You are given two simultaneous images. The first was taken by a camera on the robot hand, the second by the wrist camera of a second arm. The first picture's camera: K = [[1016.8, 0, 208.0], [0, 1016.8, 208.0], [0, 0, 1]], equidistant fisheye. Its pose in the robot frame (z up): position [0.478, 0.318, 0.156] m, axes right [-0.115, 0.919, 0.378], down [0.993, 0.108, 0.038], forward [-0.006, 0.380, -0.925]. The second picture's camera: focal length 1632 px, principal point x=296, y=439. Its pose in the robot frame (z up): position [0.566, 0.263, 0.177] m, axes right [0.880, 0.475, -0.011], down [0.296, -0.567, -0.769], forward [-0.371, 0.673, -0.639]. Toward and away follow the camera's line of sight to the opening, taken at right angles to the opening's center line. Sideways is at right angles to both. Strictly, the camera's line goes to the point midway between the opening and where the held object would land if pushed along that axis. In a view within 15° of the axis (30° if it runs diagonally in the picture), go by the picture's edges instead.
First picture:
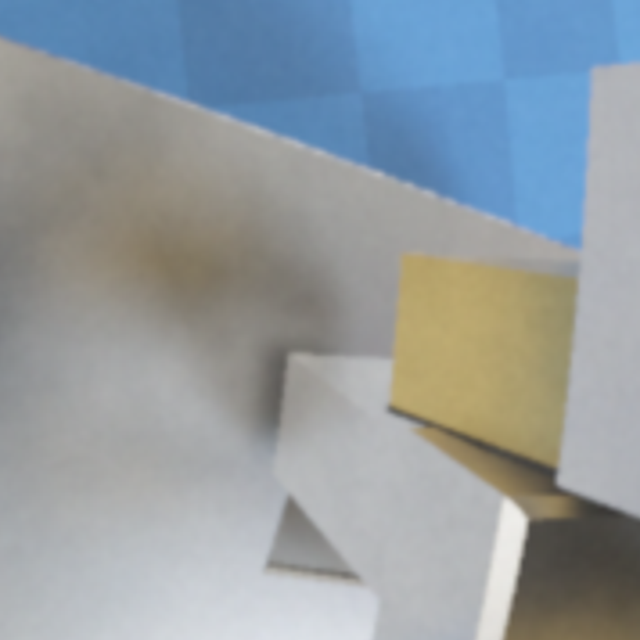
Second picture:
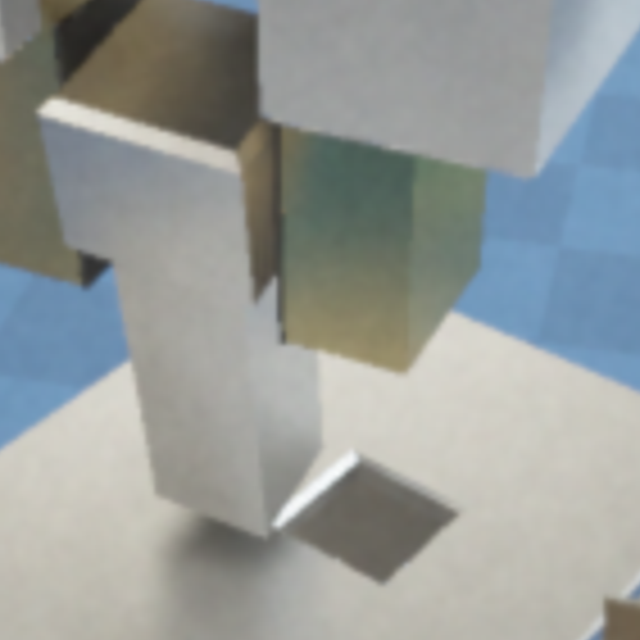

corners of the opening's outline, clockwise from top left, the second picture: x=276, y=522, x=355, y=455, x=459, y=507, x=382, y=580
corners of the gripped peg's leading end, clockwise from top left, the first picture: x=288, y=353, x=404, y=359, x=387, y=475, x=273, y=473
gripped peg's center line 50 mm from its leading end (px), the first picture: x=591, y=619
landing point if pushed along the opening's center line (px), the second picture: x=241, y=499
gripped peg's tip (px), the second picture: x=240, y=471
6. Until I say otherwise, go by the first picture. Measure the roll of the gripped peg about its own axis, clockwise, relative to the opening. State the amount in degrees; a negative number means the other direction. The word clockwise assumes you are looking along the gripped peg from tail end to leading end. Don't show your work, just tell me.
-12
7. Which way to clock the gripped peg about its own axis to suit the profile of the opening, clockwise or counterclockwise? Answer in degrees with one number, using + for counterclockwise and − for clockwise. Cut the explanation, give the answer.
-12
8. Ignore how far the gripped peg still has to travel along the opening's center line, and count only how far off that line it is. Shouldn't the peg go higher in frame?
No
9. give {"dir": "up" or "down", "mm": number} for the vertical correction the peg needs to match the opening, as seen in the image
{"dir": "down", "mm": 10.2}
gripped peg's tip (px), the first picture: x=340, y=416
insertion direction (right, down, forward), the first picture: [-0.38, -0.04, 0.93]
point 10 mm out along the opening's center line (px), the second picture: x=370, y=442
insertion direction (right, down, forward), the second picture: [0.01, 0.77, 0.64]
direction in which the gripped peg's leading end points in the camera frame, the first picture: [-0.20, -0.07, 0.98]
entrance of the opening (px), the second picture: x=368, y=515
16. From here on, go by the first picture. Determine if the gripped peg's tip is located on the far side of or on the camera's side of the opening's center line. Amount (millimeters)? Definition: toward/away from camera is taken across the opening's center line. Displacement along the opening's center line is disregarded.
camera's side, 9.2 mm
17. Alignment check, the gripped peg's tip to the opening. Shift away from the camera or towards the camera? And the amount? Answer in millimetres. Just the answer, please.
away, 9.2 mm
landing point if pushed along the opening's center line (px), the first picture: x=322, y=409
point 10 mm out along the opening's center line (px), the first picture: x=384, y=549
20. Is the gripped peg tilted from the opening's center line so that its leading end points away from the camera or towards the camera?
away
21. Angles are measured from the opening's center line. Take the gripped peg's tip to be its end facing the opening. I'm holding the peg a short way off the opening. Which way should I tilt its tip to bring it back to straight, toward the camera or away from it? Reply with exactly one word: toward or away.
toward
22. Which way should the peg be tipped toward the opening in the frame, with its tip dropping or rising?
dropping
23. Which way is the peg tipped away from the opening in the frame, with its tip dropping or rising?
rising
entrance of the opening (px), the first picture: x=338, y=520
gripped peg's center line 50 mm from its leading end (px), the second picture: x=195, y=92
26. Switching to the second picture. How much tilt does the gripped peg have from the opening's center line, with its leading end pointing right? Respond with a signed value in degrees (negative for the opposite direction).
2
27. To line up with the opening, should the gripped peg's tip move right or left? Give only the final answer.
right
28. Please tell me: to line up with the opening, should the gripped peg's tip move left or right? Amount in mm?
right, 13.5 mm
